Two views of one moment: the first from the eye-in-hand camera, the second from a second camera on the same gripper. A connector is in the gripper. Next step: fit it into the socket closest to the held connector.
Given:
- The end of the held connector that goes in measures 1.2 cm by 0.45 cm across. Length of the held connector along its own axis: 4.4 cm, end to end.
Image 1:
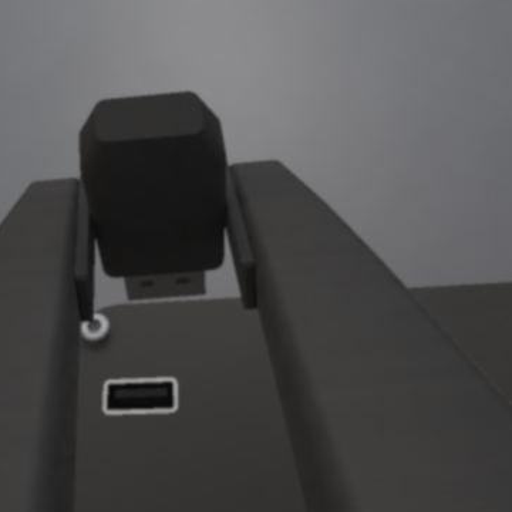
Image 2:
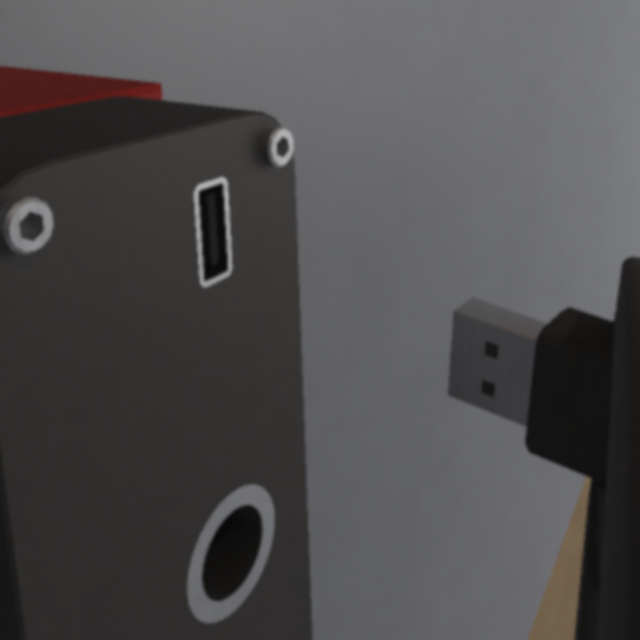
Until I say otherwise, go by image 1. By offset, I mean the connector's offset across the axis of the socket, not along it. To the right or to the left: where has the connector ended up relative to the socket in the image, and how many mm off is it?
To the right, 10 mm

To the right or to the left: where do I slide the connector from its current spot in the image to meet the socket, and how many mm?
To the left, 10 mm

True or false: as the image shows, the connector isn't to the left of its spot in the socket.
True

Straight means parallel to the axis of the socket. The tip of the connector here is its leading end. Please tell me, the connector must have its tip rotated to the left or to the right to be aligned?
To the right.

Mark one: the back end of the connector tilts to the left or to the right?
right

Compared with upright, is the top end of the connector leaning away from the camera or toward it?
toward

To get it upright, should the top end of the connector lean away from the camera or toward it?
away

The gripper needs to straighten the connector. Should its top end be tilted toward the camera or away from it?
away

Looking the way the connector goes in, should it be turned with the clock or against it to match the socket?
With it
